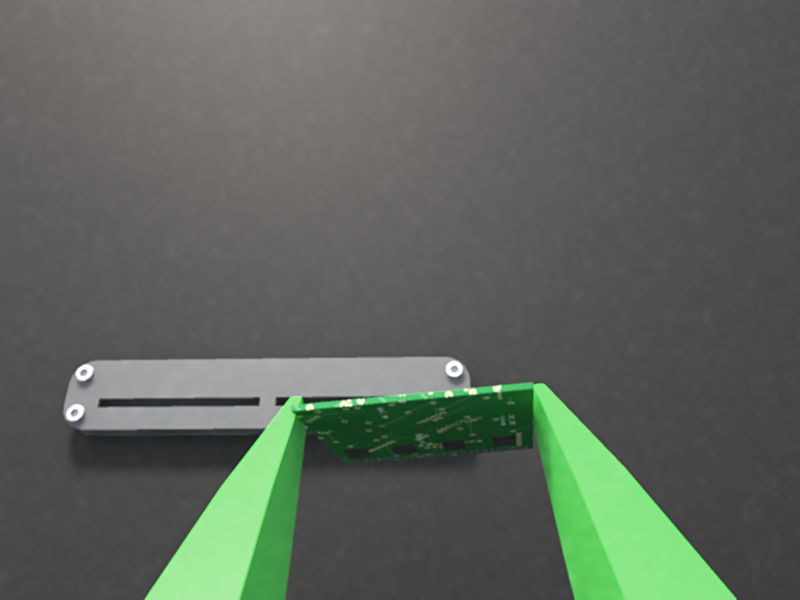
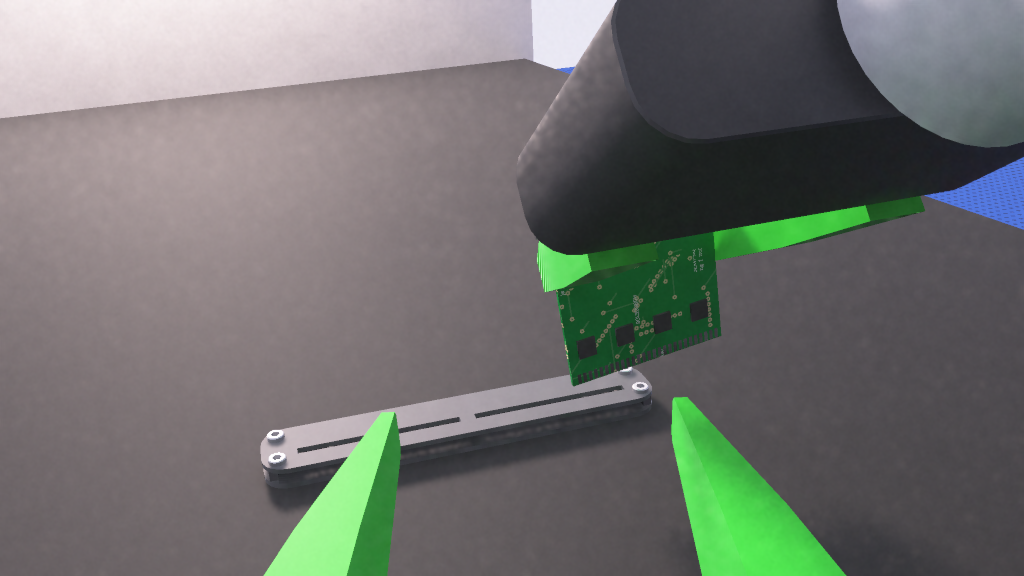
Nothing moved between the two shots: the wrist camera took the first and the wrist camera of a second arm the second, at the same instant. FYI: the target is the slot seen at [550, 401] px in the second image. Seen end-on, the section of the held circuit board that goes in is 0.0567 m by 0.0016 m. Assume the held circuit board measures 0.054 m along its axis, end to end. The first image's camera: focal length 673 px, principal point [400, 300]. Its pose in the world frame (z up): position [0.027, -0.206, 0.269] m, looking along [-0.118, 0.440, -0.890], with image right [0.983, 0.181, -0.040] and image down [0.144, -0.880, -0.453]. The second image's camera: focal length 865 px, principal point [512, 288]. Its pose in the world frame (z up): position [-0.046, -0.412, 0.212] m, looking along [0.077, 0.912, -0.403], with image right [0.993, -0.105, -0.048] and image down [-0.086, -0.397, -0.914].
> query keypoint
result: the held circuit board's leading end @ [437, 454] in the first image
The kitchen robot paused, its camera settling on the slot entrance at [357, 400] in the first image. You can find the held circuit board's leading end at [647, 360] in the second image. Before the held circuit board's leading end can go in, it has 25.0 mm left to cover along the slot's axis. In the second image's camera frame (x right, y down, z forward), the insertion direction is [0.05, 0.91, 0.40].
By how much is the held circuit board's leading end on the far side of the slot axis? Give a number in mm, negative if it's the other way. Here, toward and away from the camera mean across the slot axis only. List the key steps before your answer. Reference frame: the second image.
The second image: lower end at [647, 360], slot at [550, 401]
The first image: lower end at [437, 454], slot at [357, 400]
Let g be the gap along the axis, d the offset away from the second image's camera, and s the offset to the right in the second image
s ≈ 34.8 mm
In the second image it looks 13.1 mm out along the axis: 0.85 g + 0.52 d - 0.03 s = 13.1
In the first image it looks 18.4 mm across the axis (right is positive): 0.63 d + 0.78 s = 18.4
Solving: g = 25.1 mm, d = -13.9 mm
Answer: -13.9

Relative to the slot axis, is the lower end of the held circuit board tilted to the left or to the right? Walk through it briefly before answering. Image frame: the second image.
Lower end at [647, 360]
30 mm back along its center line: [638, 282]
If it were straight, that would be at [649, 280]
The difference has a component of 11.0 px to the left
At about 3.06 px/mm, that's 11.0 / 3.06 = 3.6 mm
Its upper end leans asin(3.6 / 30) = 7° that way, so its lower end points to the right
Answer: right

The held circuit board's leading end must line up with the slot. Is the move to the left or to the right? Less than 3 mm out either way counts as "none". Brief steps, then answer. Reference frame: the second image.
Lower end at [647, 360], slot at [550, 401]
Gap along the axis ≈ 25.0 mm
Pushed straight in, it lands at [646, 421]
Its miss has a component of 95.9 px to the right
Scale that way ≈ 2.75 px/mm
Offset = 95.9 / 2.75 = 34.9 mm
Answer: left

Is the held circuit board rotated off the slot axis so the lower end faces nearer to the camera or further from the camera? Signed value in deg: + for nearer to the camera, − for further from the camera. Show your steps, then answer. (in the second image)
Lower end at [647, 360]
30 mm back along its center line: [638, 282]
If it were straight, that would be at [649, 280]
The difference has a component of 1.9 px nearer to the camera
At about 1.22 px/mm, that's 1.9 / 1.22 = 1.6 mm
Its upper end leans asin(1.6 / 30) = 3° that way, so its lower end points further from the camera
Answer: -3

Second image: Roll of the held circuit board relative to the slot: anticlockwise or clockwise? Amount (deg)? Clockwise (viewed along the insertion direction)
anticlockwise, 3 degrees

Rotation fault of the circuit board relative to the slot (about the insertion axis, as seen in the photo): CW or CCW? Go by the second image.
CCW
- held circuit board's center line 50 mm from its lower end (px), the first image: [412, 403]
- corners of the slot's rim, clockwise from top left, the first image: [275, 397], [440, 395], [440, 404], [275, 405]
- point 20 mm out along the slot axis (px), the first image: [351, 381]
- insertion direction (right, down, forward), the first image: [0.04, 0.45, 0.89]
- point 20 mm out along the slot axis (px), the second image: [549, 354]
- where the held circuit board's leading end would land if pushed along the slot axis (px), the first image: [436, 472]
